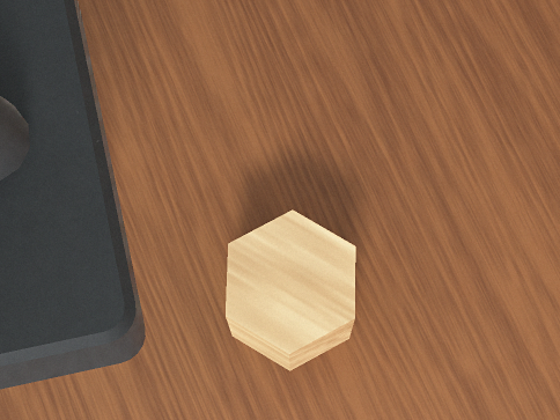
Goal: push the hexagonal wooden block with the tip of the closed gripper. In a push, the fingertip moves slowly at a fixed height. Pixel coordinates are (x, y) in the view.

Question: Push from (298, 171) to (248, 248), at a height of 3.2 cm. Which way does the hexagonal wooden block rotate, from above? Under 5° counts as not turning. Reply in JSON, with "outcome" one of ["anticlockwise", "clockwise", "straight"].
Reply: {"outcome": "anticlockwise"}
